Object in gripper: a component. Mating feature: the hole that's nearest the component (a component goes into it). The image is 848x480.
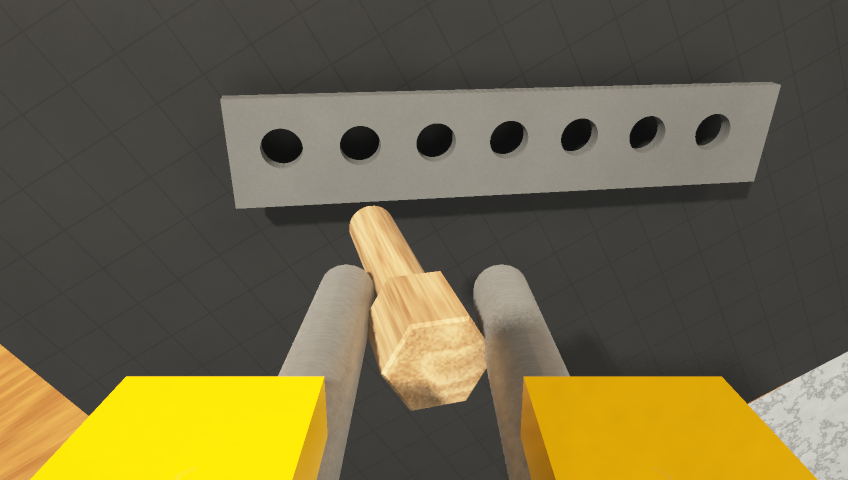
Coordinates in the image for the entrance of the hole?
(360, 145)
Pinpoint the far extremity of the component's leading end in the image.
(375, 246)
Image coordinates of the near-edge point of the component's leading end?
(367, 206)
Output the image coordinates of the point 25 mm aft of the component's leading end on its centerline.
(396, 276)
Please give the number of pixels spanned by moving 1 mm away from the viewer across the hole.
3.2
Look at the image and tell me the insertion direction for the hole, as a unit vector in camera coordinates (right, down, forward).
[-0.16, -0.45, 0.88]
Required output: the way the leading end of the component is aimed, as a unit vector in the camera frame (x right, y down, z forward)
[-0.26, -0.40, 0.88]
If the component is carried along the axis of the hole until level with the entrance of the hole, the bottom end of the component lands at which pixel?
(357, 155)
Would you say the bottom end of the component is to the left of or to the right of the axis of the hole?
left
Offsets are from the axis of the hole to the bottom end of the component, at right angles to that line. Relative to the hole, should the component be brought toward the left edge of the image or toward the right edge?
It should be brought toward the right edge.
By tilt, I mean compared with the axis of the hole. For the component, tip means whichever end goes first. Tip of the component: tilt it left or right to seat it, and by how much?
Right by 6°
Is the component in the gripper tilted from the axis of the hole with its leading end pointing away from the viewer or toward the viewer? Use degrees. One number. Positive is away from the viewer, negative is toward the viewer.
2
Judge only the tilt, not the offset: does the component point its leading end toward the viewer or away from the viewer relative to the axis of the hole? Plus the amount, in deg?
away, 2°
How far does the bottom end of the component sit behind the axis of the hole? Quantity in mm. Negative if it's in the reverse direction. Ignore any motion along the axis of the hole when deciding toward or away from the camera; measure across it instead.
2.8
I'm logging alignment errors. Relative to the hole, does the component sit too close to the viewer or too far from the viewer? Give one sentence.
It sits too far from the viewer.
